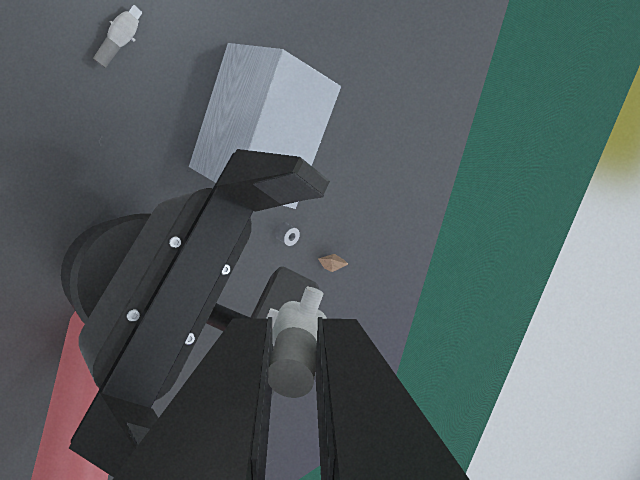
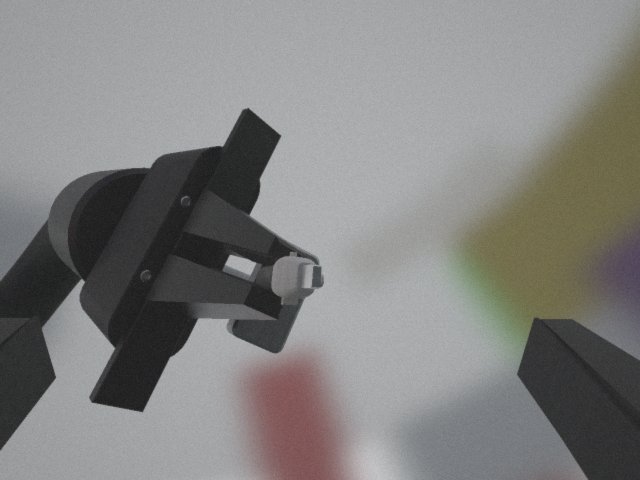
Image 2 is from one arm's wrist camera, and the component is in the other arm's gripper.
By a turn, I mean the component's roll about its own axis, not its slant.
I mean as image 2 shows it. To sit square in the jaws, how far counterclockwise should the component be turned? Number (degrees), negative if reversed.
-19
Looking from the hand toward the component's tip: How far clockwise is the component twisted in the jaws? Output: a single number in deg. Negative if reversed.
19
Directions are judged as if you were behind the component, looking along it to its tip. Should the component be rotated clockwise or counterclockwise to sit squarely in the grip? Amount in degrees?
counterclockwise, 19°
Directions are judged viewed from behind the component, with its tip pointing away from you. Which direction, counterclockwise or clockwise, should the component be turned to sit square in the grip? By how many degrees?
counterclockwise, 19°
